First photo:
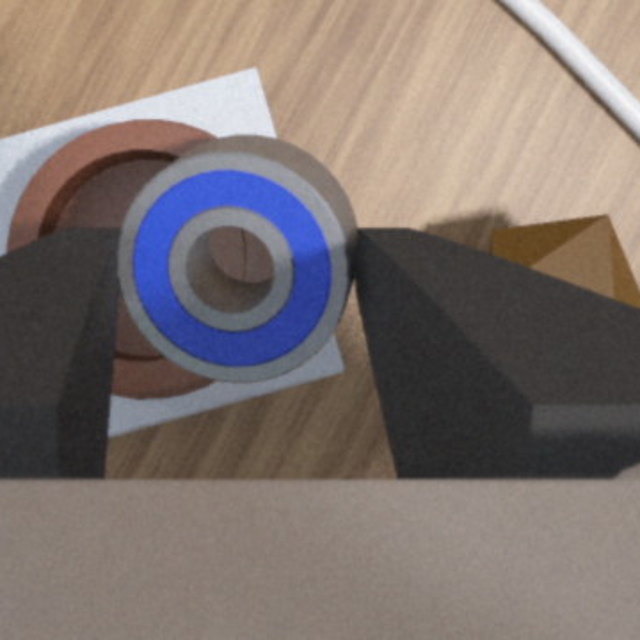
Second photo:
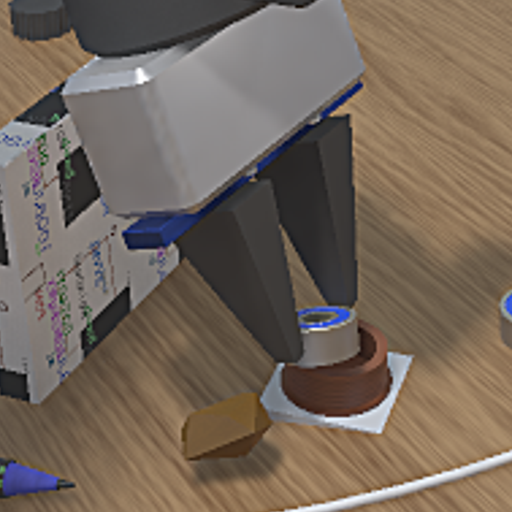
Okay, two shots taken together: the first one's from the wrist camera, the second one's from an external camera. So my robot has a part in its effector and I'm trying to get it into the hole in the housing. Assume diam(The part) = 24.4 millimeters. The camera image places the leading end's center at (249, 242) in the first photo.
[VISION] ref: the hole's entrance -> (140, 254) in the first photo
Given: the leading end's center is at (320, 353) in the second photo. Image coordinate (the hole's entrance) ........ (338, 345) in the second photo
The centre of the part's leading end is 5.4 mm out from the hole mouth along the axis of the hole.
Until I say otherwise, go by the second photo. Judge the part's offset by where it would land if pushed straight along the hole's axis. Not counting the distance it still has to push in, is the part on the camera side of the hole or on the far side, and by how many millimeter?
On the camera side, 11.4 mm.
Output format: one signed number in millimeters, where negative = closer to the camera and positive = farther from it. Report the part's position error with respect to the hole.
-11.4
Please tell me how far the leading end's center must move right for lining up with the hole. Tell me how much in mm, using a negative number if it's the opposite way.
5.4
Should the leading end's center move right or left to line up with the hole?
right
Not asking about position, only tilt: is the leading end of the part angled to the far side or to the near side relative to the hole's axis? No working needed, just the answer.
near side
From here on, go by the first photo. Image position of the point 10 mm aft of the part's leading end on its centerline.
(232, 266)
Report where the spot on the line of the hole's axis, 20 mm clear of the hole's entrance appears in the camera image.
(124, 248)
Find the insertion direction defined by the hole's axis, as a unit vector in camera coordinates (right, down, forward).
[0.04, 0.14, 0.99]
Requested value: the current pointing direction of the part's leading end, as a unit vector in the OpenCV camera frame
[0.24, -0.15, 0.96]
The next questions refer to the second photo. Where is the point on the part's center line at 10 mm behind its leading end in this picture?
(317, 321)
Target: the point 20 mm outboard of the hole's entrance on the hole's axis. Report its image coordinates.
(340, 292)
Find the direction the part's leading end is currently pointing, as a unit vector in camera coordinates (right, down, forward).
[0.10, 0.99, 0.10]
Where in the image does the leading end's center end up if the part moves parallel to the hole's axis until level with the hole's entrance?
(319, 367)
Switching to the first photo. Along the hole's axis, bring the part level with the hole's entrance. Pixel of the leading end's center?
(248, 243)
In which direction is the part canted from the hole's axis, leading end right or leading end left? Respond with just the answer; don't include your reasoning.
right
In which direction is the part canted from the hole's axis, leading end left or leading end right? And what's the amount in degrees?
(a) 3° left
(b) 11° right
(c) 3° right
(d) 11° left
b
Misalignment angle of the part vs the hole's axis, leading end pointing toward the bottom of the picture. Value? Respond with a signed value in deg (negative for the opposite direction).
-17
